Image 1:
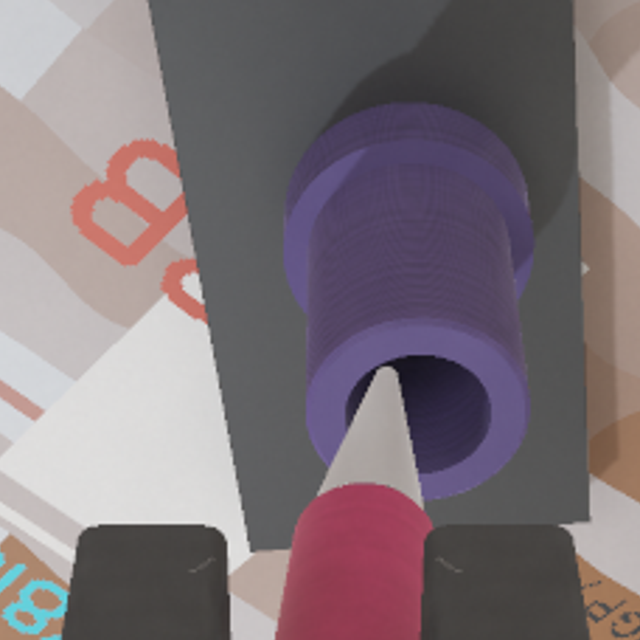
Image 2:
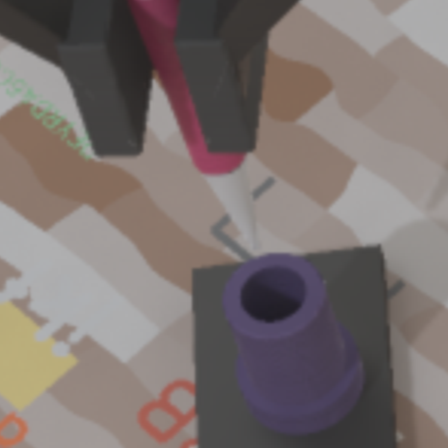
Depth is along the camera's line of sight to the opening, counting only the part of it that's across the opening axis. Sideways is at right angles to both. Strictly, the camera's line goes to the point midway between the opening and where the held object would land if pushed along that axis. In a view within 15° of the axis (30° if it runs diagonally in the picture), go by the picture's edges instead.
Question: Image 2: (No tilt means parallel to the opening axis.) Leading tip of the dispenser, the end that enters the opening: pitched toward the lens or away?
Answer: Toward the lens

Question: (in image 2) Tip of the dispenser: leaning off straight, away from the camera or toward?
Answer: Toward

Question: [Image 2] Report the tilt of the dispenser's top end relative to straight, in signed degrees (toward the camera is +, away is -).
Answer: -9°

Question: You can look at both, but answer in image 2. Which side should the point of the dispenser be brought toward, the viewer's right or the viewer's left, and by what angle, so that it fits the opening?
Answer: The viewer's left, 2°

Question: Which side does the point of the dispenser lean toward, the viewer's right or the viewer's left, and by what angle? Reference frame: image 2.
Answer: The viewer's right, 2°

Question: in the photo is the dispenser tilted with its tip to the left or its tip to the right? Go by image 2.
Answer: right

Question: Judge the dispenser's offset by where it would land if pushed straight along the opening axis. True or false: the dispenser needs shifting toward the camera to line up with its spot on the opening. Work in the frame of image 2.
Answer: True

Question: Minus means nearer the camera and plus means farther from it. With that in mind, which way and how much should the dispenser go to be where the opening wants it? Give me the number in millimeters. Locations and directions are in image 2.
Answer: -7.0 mm

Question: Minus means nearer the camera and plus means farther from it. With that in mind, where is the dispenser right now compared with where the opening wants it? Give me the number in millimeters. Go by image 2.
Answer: +7.0 mm
